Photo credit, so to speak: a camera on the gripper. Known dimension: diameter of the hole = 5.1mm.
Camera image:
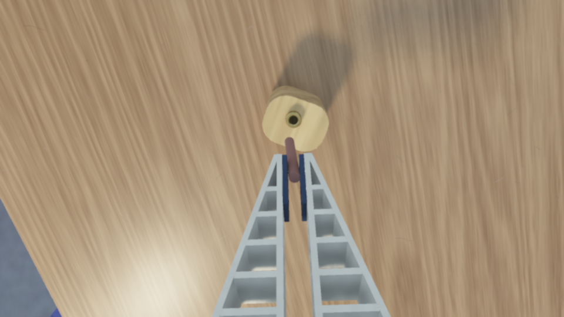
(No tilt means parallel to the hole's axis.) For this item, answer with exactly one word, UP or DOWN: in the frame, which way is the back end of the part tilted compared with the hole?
DOWN

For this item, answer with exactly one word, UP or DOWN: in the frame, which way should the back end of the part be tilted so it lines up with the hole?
UP

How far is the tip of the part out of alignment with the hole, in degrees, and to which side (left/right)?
3 degrees, left

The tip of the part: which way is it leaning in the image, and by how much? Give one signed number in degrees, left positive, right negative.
3°

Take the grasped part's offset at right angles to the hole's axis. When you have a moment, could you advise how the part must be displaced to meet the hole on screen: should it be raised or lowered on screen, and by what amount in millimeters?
Lowered, 1.2 mm

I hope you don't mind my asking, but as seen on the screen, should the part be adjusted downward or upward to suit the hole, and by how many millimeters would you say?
Downward, 1.2 mm

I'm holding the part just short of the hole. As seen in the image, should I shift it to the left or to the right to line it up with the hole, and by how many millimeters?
To the right, 2.5 mm

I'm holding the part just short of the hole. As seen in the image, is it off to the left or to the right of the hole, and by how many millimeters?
To the left, 2.5 mm

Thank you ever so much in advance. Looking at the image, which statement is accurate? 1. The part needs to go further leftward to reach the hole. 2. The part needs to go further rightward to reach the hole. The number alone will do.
2
